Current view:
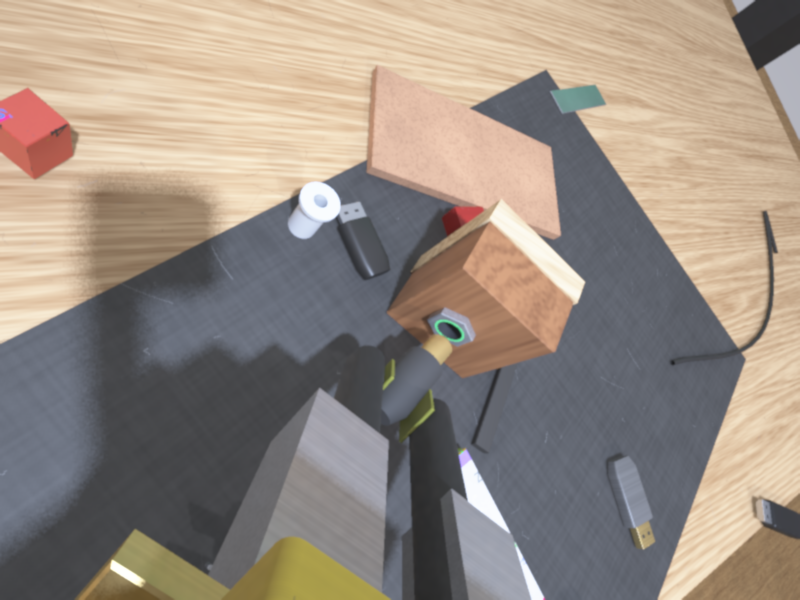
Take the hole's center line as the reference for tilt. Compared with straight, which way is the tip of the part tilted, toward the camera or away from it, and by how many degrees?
Away from the camera, 4°
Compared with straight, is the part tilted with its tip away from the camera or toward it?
It's tilted with its tip away from the camera.
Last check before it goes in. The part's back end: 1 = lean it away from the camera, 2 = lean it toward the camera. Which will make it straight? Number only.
1
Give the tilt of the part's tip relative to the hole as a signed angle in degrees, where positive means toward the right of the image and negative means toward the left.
+11°
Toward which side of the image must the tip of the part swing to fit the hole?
Left
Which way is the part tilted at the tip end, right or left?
Right
